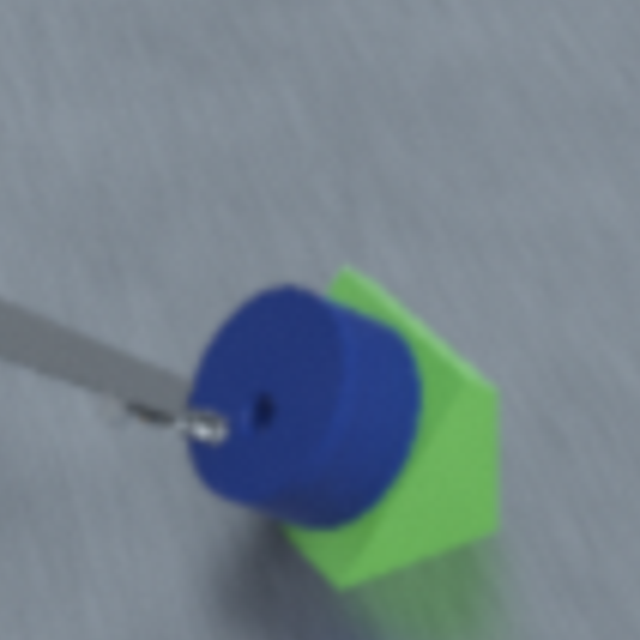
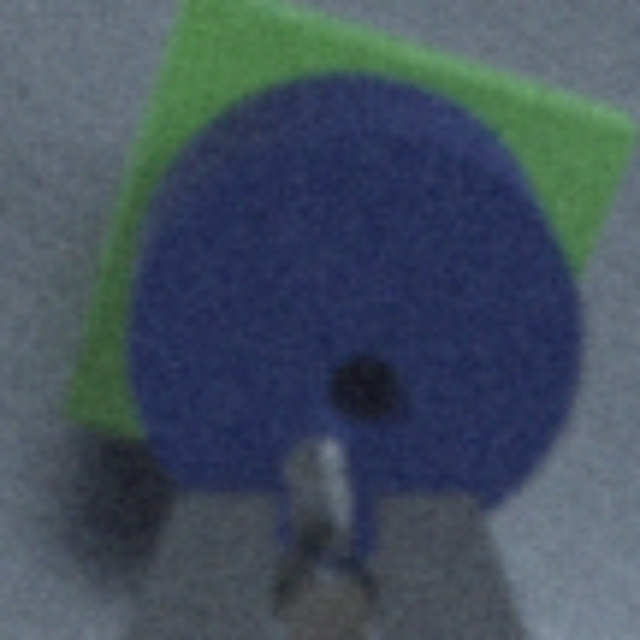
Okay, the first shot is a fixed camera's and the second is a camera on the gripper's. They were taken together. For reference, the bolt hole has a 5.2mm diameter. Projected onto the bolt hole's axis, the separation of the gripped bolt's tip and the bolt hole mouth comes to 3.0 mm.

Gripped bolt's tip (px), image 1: [218, 429]
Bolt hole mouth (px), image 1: [257, 415]
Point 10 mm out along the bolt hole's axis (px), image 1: [206, 395]
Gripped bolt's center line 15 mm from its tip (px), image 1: [139, 406]
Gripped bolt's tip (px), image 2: [316, 464]
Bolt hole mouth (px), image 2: [363, 397]
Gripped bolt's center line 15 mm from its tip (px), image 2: [325, 578]
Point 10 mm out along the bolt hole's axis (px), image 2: [373, 457]
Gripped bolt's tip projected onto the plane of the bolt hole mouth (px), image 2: [314, 447]
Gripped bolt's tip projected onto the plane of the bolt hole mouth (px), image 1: [233, 435]
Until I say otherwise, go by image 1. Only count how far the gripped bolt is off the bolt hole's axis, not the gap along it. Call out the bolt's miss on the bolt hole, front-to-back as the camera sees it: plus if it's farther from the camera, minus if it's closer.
+3.3 mm
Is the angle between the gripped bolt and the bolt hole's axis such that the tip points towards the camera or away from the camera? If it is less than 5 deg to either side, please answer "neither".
neither
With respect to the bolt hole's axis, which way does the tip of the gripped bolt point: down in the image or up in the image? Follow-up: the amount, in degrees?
Up, 4 deg
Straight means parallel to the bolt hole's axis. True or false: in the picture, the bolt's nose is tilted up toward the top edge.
True
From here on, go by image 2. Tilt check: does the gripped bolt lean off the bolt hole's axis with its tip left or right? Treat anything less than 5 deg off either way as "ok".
ok
